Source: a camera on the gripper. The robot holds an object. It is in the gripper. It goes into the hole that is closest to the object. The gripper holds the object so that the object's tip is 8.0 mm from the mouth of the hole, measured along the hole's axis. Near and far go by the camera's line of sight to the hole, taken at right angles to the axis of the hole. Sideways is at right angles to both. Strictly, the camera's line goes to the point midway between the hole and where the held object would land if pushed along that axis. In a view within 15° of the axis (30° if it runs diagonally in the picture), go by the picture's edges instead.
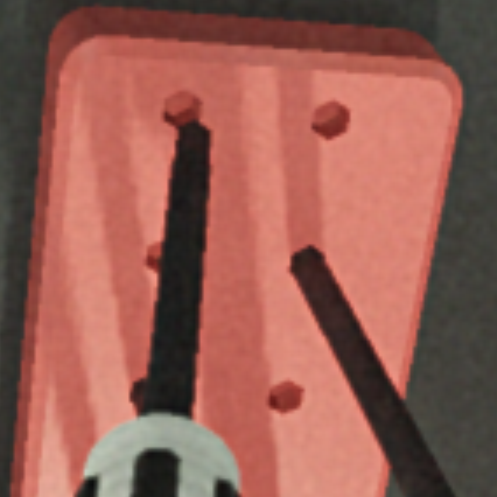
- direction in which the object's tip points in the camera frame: [0.02, -0.55, 0.84]
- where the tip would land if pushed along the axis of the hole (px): [183, 114]
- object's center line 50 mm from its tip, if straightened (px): [276, 312]
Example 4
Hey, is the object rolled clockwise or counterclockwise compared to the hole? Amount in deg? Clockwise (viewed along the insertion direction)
clockwise, 1°
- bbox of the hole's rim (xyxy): [162, 90, 202, 130]
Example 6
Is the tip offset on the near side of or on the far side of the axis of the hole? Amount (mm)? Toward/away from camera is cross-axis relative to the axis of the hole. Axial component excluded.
far side, 0.5 mm
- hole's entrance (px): [182, 110]
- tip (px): [193, 137]
